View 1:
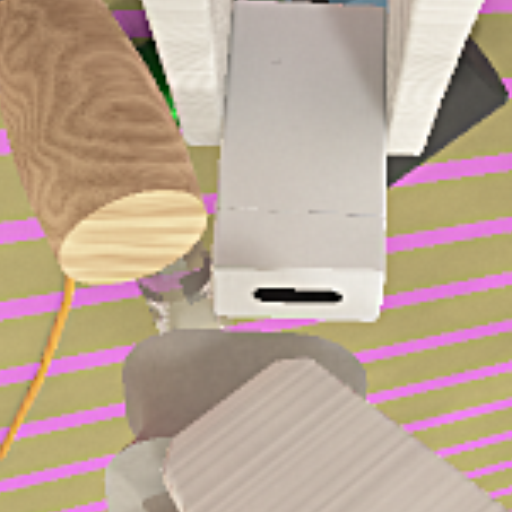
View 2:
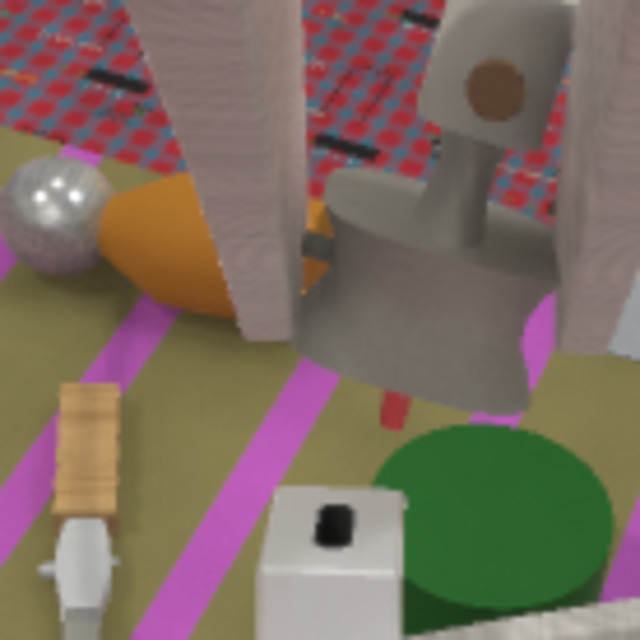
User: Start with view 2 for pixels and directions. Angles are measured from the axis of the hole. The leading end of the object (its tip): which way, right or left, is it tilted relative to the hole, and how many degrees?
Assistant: Left, 14.0°
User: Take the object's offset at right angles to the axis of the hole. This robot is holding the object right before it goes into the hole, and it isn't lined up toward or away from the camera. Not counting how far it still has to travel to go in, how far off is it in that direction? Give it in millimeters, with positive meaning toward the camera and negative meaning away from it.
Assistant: -4.8 mm
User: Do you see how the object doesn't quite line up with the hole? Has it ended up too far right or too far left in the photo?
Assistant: It's ended up too far right.
